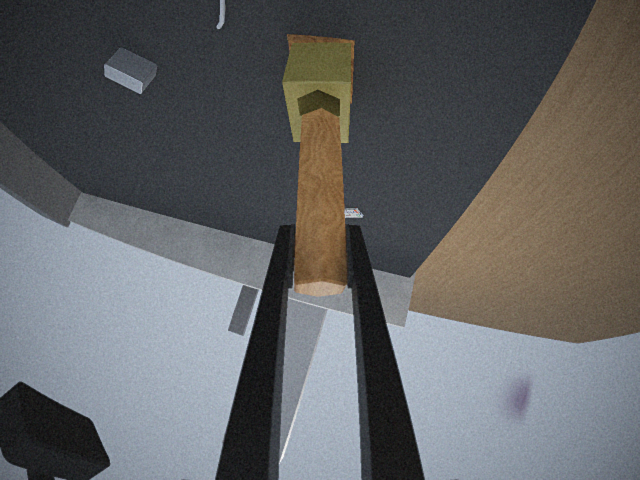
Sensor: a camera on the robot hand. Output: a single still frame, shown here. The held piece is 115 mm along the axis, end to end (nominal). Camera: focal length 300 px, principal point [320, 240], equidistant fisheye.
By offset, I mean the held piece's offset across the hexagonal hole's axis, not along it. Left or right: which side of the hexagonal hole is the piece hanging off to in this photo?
right
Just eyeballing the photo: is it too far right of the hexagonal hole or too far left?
It's too far right.
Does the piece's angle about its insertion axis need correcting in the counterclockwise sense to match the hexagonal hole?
Yes.
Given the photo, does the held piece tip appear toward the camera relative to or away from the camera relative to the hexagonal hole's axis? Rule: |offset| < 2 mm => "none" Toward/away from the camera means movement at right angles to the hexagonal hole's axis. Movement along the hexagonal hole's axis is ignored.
away
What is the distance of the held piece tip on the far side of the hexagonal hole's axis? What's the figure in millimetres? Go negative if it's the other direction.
4.2
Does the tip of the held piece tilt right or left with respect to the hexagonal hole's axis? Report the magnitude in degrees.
4° left
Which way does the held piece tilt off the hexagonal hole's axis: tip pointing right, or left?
left
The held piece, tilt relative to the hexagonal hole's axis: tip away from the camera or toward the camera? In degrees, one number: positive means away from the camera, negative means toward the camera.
5
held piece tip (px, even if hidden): [319, 122]
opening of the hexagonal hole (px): [319, 107]
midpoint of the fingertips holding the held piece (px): [320, 231]
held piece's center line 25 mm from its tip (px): [319, 149]
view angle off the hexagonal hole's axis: 44°
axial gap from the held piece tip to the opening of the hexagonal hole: 11.2 mm
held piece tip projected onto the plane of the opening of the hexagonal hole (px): [320, 111]
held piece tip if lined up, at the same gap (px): [317, 118]
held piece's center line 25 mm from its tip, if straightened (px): [317, 151]
